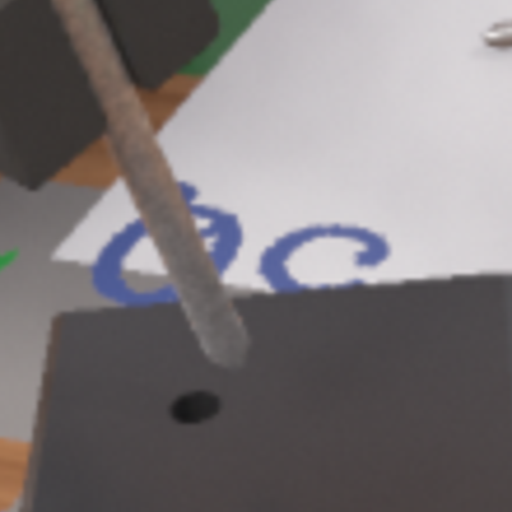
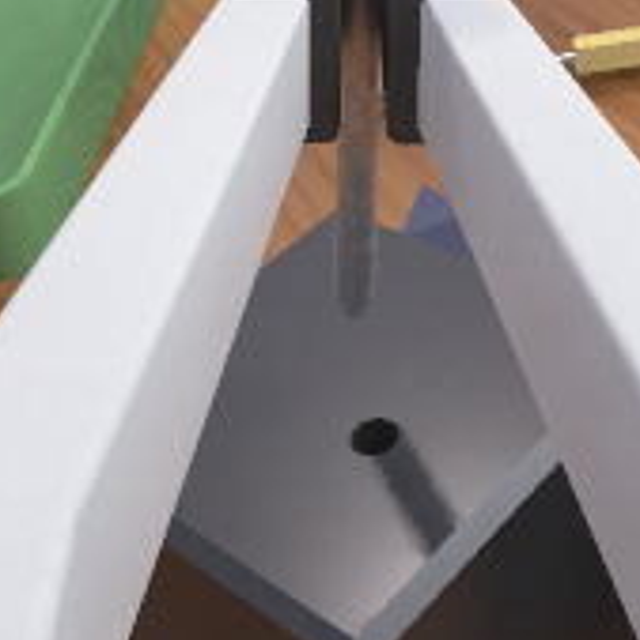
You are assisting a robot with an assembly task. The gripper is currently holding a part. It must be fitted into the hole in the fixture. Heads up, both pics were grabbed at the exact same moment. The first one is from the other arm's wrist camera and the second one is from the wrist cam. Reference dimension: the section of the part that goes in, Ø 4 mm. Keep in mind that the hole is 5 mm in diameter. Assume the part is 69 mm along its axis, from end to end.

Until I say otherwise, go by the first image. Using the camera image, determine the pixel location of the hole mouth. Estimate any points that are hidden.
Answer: (195, 407)
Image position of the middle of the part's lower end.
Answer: (235, 364)
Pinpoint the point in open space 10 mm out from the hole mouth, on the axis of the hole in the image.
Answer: (175, 320)
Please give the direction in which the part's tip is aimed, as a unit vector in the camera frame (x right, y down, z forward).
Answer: [0.19, 0.61, 0.77]
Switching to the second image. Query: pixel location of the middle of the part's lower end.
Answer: (355, 313)
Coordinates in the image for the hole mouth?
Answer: (374, 436)
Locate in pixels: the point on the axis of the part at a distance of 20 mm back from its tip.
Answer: (357, 140)
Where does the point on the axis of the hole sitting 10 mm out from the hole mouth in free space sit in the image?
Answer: (354, 352)
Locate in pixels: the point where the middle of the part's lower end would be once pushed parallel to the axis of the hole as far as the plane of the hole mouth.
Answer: (371, 382)
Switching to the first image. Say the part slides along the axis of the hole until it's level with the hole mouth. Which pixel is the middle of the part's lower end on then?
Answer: (251, 437)
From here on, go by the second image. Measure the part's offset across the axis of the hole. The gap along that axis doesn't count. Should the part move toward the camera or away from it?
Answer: toward
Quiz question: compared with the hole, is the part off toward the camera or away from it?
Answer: Away from it
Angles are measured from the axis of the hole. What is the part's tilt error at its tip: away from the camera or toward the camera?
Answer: The tip is off by 2° away from the camera.
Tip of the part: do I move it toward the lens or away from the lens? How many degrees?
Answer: Toward the lens, 2°
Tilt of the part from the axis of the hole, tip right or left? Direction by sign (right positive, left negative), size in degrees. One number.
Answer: -12
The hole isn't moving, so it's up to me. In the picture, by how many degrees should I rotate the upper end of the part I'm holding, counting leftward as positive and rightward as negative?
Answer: 12°
